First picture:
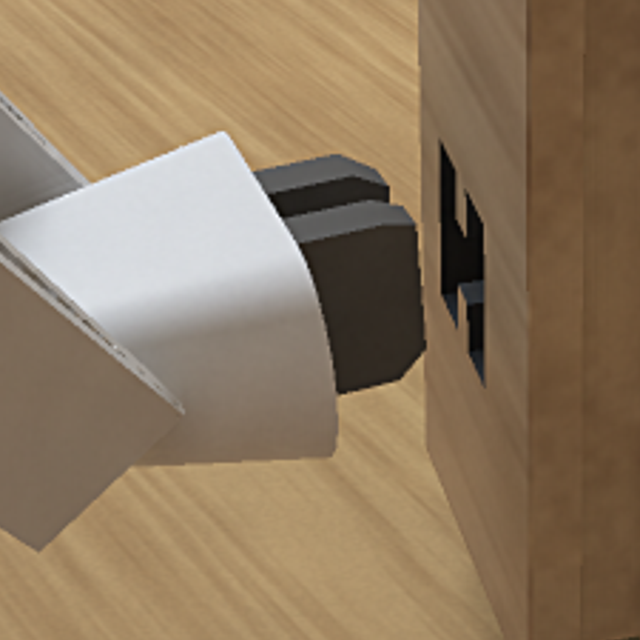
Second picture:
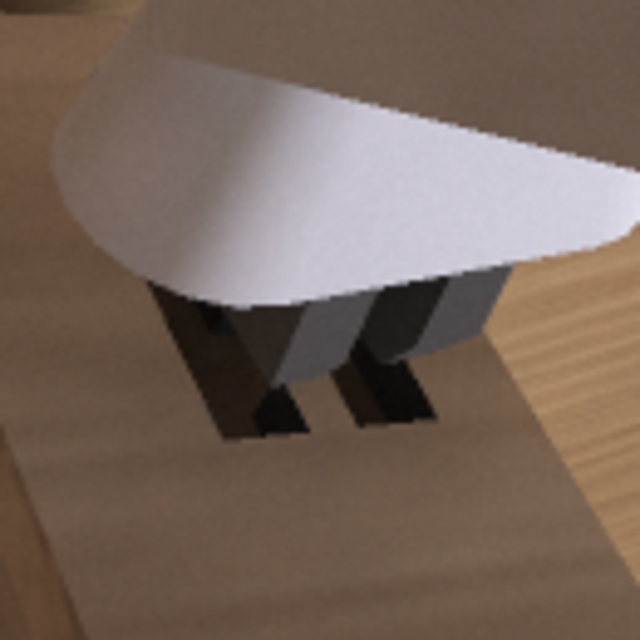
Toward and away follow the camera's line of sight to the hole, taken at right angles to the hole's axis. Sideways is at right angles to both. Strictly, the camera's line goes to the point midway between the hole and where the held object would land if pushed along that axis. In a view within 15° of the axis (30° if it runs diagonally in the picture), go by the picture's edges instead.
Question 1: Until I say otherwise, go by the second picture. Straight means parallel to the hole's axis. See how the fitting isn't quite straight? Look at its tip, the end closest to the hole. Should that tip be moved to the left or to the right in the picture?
Left

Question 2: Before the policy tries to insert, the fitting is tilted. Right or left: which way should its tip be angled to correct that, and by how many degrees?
Left, 4.9 degrees

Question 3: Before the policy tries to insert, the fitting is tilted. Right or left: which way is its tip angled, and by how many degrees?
Right, 4.9 degrees

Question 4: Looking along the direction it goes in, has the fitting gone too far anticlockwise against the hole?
Yes

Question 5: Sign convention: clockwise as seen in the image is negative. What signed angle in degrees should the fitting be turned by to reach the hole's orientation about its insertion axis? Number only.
-3.4

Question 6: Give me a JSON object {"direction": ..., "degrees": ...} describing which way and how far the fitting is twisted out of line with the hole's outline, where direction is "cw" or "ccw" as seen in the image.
{"direction": "ccw", "degrees": 3.4}

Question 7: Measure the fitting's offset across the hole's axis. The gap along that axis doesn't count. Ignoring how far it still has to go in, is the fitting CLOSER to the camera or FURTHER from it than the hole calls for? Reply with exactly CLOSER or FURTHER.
CLOSER

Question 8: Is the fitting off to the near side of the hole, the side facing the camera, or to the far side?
near
